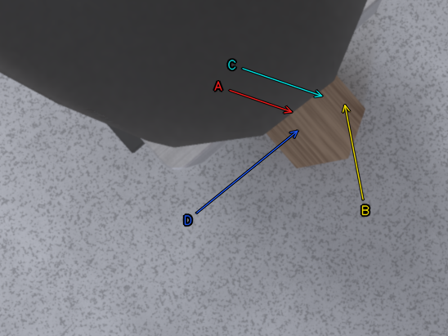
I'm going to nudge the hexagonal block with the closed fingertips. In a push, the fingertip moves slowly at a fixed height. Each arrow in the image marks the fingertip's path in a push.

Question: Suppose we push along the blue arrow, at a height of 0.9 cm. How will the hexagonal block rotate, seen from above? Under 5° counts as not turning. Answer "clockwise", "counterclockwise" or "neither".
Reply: neither
